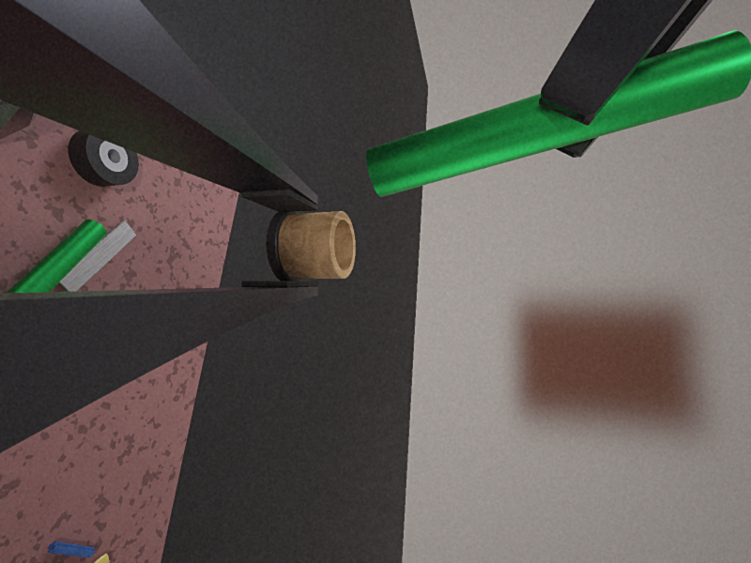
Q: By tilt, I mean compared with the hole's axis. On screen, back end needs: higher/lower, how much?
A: Lower, 11°
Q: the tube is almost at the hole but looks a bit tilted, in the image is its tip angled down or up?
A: its tip is angled down.
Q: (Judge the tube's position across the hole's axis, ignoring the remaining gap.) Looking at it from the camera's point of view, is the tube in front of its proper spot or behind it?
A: behind
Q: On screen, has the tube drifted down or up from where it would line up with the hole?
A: Up
